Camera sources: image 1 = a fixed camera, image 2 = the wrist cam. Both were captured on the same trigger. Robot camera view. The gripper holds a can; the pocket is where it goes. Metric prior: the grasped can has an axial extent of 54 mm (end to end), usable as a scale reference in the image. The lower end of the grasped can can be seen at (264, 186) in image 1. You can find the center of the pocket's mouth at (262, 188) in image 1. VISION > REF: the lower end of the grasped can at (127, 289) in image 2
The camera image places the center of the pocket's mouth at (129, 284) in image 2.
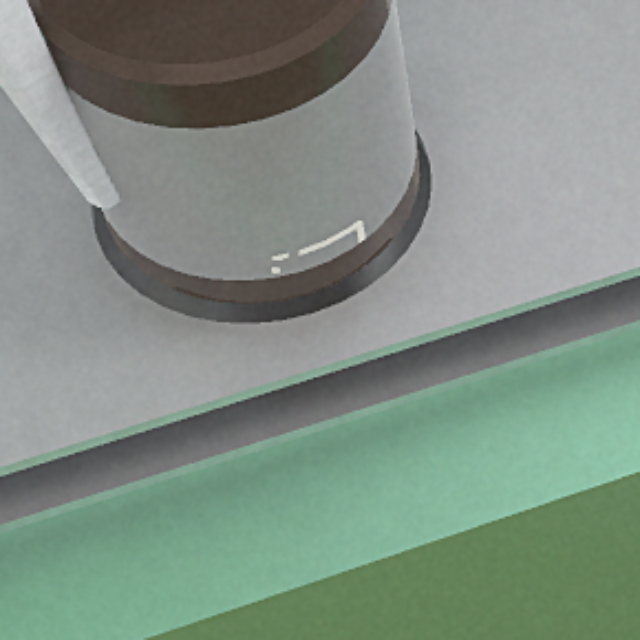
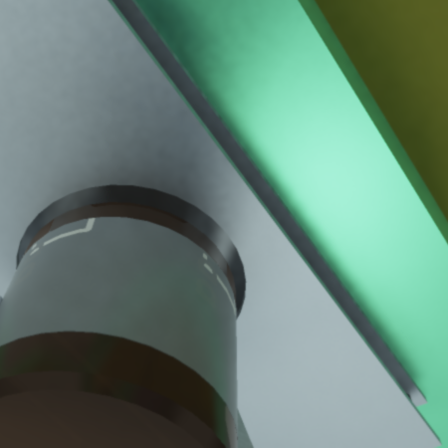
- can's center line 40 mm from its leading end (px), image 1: (218, 11)
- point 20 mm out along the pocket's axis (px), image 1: (241, 106)
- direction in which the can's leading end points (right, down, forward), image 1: [-0.02, 0.51, 0.86]
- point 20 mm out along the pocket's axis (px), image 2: (116, 341)
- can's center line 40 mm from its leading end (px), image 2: (98, 421)
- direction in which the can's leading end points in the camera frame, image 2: [0.12, -0.54, 0.83]
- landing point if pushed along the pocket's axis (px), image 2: (127, 286)
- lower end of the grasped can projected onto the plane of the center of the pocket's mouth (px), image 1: (265, 190)
